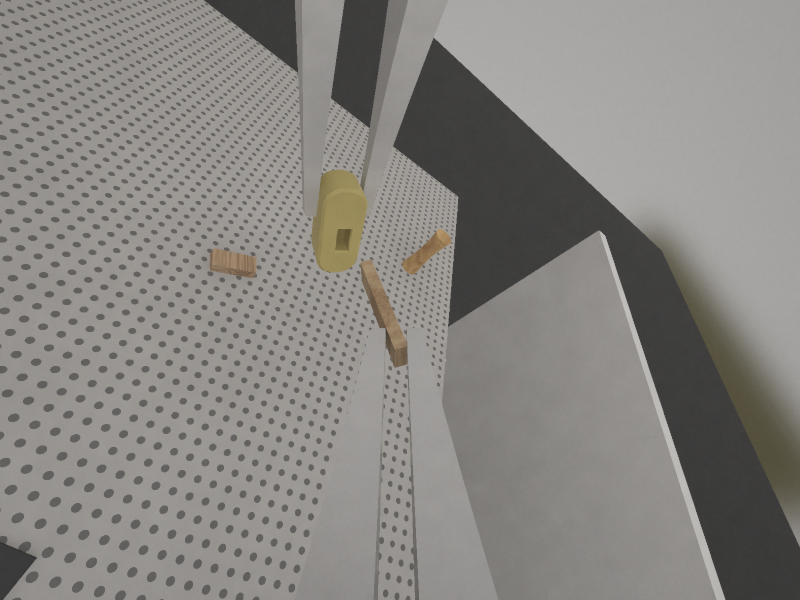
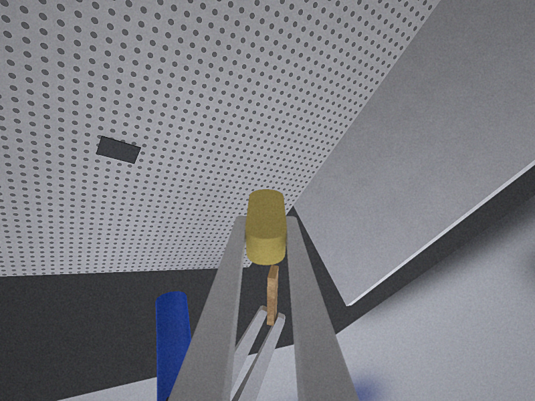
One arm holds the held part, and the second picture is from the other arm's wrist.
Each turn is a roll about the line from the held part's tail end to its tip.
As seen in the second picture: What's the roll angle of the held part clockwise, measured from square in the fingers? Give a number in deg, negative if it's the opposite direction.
-1
